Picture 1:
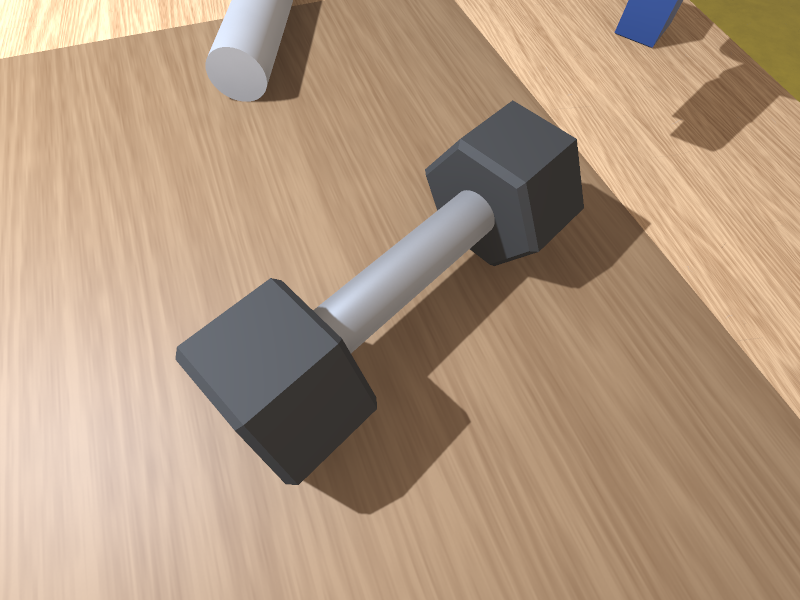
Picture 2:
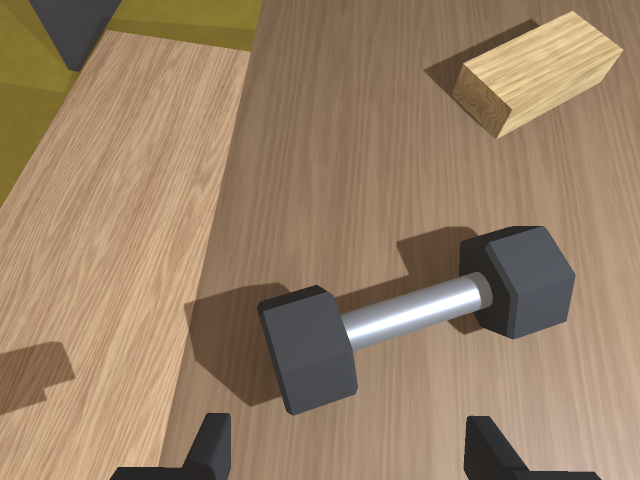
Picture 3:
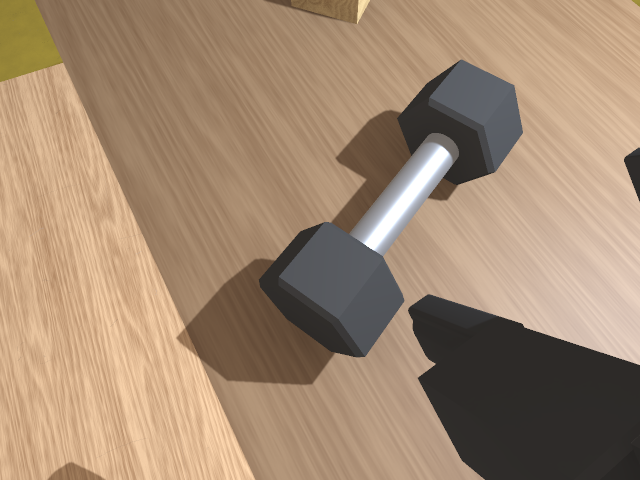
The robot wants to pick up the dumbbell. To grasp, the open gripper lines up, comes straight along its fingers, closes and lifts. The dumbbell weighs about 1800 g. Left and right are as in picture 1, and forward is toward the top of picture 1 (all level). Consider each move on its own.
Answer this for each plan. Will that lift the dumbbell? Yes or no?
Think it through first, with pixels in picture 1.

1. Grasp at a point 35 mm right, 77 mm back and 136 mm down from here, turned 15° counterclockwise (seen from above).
Open fingertips: [452, 234] and [544, 167]
Their height above the table: 49 mm
Way in: a finger hits the dumbbell at [530, 116].
Answer: No

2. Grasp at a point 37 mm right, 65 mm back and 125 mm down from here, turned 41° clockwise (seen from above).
Open fingertips: [440, 147] and [579, 174]
Their height above the table: 61 mm
Way in: clear.
The fingers overlap it by 8 mm from their tips.
They meet a corner or a slope.
That's too steep for friction to hold.
Answer: No
